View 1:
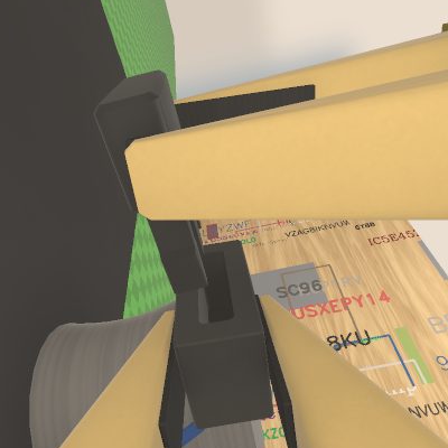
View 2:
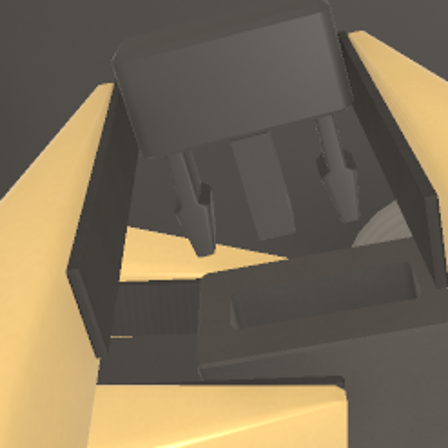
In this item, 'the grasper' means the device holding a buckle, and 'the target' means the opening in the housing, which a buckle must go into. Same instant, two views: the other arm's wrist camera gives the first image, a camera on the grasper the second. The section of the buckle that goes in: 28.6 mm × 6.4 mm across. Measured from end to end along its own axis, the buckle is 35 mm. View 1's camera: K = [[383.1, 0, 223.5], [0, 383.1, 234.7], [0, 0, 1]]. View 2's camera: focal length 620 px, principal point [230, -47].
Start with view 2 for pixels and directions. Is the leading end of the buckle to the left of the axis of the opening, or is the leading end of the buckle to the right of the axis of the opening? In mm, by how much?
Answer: 4.7 mm left

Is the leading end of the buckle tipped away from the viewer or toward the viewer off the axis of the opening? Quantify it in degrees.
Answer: 5 degrees toward

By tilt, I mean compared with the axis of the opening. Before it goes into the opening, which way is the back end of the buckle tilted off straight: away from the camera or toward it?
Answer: The back end is tilted 5° away from the camera.

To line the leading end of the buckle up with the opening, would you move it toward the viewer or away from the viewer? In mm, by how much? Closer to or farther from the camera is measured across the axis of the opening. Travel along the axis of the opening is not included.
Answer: 3.9 mm toward

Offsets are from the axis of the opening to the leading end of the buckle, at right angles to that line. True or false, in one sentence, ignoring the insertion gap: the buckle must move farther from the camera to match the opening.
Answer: False, it must not move farther from the camera.

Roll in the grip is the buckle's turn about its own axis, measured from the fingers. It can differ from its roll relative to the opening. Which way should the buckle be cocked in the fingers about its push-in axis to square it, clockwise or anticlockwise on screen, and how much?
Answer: anticlockwise, 2°

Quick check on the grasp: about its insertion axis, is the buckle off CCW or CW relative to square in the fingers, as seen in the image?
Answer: CW

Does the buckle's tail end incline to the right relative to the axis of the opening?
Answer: no

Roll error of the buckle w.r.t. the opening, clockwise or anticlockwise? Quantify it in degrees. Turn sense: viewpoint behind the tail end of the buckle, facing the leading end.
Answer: 1 degree anticlockwise
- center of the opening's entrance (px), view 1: [213, 282]
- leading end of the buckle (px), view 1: [189, 254]
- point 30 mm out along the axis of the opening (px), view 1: [190, 159]
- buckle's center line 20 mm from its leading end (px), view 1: [161, 166]
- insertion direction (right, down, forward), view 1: [0.14, 0.89, 0.44]
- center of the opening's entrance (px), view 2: [322, 294]
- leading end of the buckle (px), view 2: [276, 225]
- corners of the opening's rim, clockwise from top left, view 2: [230, 291], [409, 260], [423, 297], [230, 330]
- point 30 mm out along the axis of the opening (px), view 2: [287, 130]
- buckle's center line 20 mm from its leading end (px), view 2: [244, 112]
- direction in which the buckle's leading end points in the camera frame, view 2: [0.26, 0.95, 0.19]
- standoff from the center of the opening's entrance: 11.1 mm
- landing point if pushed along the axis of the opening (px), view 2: [289, 281]
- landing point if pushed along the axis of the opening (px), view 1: [198, 296]

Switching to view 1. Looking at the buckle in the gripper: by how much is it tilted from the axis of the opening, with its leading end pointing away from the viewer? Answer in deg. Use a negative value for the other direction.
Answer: 3

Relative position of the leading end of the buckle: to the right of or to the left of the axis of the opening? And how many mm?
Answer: 4.0 mm left

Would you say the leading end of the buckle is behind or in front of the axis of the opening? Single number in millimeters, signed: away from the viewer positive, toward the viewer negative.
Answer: -4.6

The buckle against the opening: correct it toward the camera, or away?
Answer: away
